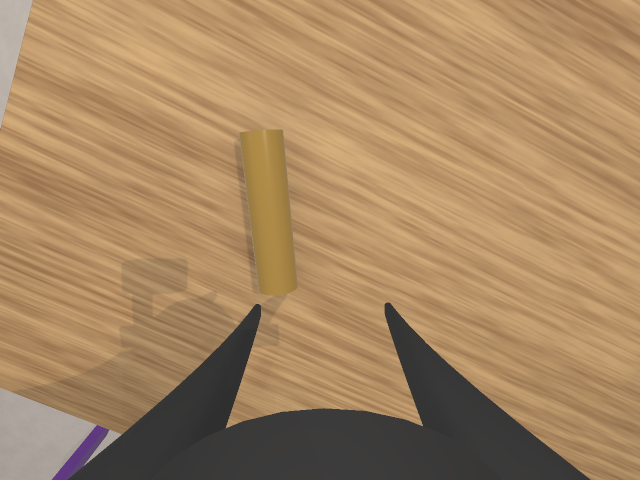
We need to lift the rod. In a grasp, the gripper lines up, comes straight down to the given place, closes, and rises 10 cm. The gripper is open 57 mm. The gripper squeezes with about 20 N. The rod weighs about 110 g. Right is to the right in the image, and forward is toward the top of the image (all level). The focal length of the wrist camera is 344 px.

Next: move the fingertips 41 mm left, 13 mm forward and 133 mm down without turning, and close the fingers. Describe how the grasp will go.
It's held firmly, and lifts cleanly.
